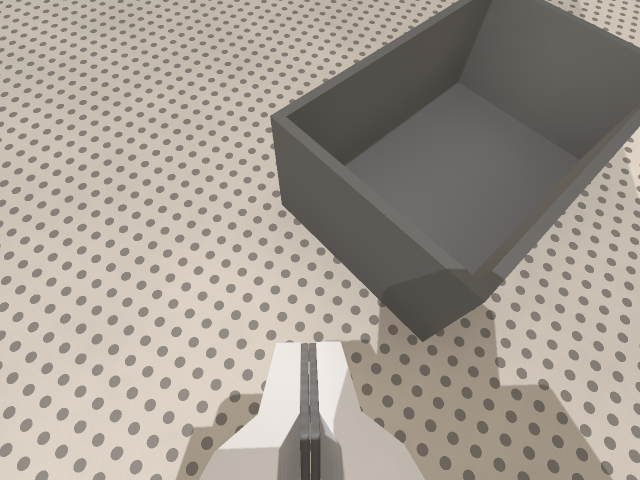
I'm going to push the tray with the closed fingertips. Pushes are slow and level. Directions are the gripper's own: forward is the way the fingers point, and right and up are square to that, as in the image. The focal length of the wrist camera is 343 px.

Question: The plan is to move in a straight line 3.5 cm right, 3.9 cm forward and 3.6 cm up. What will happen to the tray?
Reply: It slides along with almost no turn.
